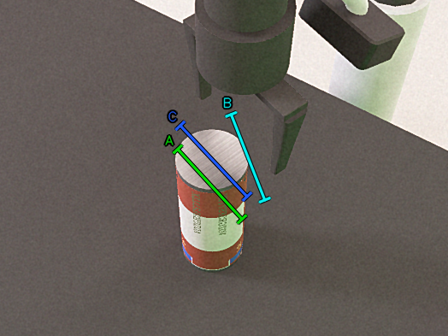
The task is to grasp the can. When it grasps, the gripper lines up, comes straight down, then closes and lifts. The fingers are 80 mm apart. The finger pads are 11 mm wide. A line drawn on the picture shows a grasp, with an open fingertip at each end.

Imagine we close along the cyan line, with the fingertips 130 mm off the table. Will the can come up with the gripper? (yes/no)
no
